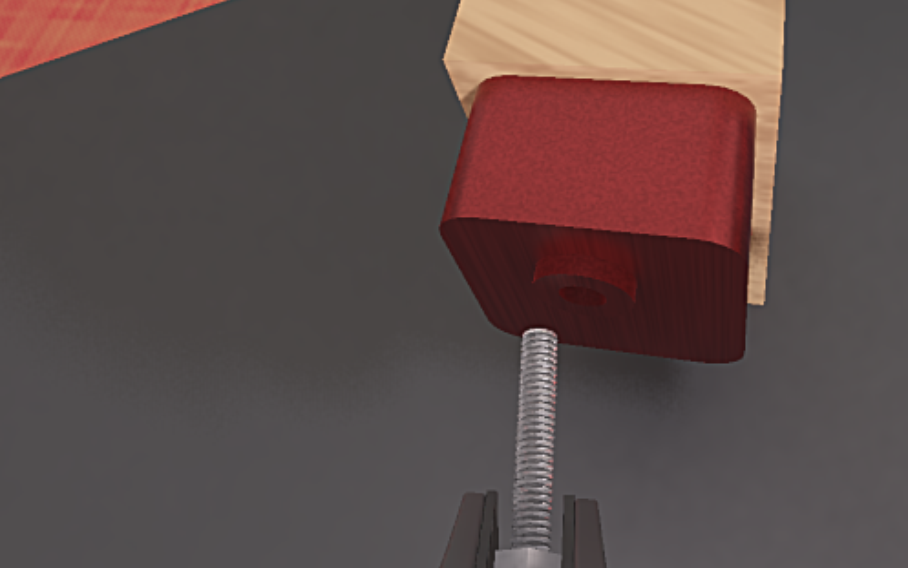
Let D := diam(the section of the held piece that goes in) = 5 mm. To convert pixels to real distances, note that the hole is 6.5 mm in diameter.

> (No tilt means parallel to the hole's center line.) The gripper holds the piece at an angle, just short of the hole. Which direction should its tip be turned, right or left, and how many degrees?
Right, 8 degrees
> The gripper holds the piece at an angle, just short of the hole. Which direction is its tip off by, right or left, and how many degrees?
Left, 8 degrees
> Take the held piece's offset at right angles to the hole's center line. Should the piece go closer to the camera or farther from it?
Closer
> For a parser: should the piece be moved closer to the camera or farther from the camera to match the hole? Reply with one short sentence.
It should be moved closer to the camera.
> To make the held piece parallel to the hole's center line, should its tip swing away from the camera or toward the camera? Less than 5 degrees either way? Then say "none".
toward
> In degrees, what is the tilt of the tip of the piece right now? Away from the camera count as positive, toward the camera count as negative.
+7°
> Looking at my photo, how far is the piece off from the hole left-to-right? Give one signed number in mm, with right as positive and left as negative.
-4.7 mm
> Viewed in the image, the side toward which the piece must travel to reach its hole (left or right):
Right
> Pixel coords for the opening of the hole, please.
(582, 296)
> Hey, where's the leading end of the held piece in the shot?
(540, 335)
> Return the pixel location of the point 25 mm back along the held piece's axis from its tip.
(531, 532)
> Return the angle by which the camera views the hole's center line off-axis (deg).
69 degrees
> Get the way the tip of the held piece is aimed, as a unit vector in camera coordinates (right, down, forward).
[0.07, -0.75, 0.65]
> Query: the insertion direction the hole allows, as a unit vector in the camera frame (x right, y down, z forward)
[0.21, -0.81, 0.55]
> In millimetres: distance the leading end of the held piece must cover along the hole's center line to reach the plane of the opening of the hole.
4.4 mm
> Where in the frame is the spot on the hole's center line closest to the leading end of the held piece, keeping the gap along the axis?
(577, 327)
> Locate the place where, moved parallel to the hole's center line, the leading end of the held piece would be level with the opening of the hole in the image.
(545, 305)
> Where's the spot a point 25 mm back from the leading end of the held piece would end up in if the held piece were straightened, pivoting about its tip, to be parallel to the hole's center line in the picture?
(503, 533)
